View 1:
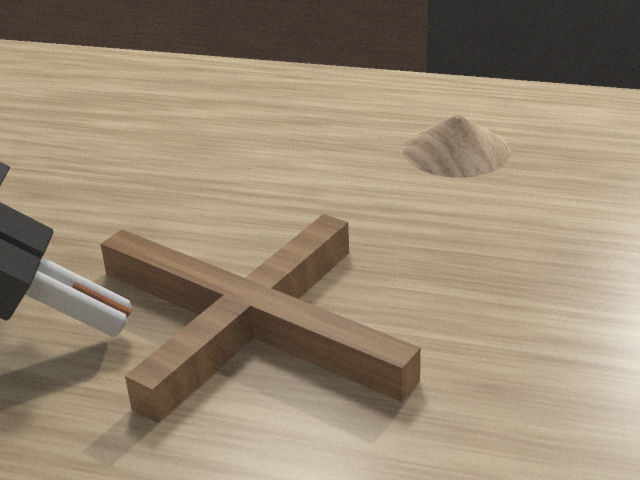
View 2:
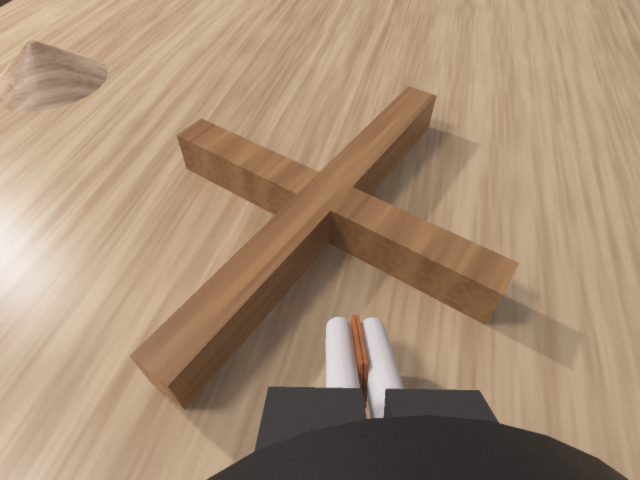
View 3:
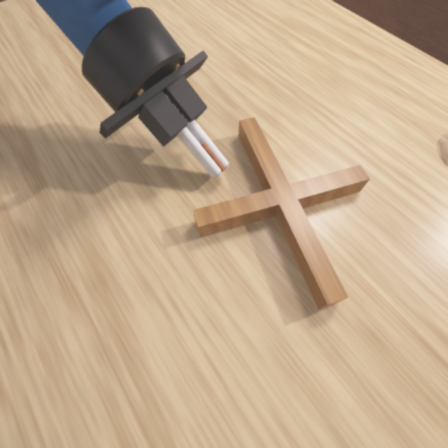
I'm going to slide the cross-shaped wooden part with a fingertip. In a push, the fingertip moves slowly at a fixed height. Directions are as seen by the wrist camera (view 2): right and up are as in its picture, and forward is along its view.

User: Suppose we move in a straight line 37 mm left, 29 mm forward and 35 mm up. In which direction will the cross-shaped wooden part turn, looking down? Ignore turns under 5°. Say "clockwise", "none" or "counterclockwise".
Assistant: clockwise

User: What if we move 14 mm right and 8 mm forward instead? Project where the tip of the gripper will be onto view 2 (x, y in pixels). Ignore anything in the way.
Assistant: [397, 327]
